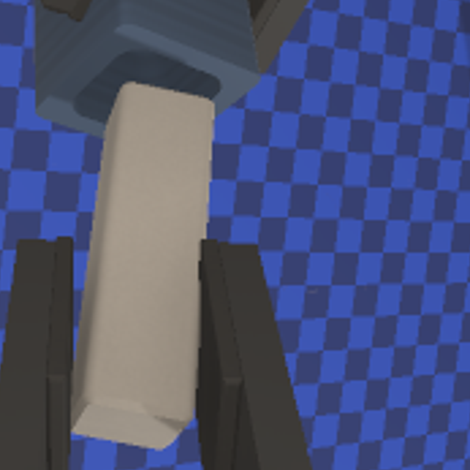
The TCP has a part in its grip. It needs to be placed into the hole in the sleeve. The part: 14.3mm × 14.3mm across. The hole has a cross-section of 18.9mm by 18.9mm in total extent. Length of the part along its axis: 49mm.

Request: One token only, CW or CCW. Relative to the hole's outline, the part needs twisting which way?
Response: CW
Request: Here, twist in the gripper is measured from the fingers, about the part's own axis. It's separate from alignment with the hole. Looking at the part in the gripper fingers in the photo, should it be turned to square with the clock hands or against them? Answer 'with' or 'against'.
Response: against
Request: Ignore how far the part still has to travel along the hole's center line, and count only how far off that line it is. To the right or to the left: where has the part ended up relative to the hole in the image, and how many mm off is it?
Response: To the right, 1.8 mm
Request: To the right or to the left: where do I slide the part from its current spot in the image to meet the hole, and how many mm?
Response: To the left, 1.8 mm
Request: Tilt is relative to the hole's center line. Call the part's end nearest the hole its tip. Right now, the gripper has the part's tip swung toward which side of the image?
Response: Right
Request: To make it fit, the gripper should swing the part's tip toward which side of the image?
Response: Left
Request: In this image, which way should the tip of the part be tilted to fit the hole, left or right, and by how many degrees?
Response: Left, 9 degrees
